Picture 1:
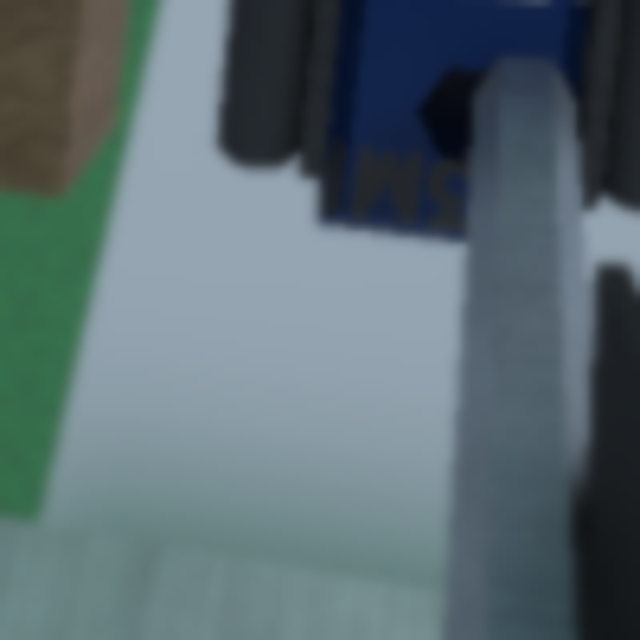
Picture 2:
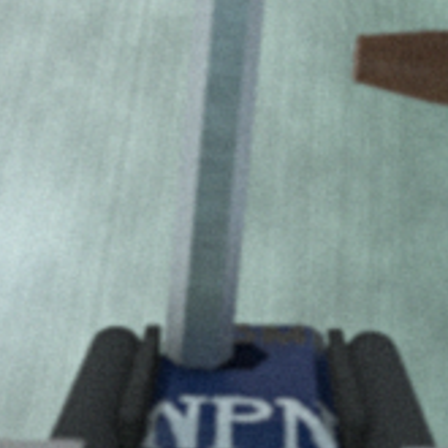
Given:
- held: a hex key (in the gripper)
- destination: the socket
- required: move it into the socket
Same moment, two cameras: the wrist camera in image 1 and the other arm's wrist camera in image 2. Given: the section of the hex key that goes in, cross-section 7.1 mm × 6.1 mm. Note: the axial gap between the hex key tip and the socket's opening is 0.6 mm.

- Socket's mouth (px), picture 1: [470, 116]
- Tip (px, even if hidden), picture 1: [525, 97]
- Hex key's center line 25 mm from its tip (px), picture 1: [525, 236]
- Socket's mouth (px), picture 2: [233, 355]
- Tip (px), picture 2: [196, 358]
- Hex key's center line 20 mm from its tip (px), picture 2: [214, 164]
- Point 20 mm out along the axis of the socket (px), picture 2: [235, 167]
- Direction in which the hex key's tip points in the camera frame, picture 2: [-0.09, 1.00, 0.03]
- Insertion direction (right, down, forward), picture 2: [-0.01, 1.00, 0.07]
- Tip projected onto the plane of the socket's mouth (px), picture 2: [196, 363]
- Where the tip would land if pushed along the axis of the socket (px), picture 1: [524, 95]
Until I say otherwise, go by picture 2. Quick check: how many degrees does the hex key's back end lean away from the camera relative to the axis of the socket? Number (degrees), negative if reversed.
2
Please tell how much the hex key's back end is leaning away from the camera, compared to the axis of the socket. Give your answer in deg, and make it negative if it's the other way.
2
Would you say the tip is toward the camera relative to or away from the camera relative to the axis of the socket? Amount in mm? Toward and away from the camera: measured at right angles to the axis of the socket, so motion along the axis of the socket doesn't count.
Toward, 1.9 mm
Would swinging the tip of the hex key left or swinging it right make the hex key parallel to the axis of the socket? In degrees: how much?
Right, 5°
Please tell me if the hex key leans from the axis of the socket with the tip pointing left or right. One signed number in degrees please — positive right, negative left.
-5
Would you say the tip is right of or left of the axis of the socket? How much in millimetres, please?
Left, 3.8 mm
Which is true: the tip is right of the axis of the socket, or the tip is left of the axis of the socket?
Left
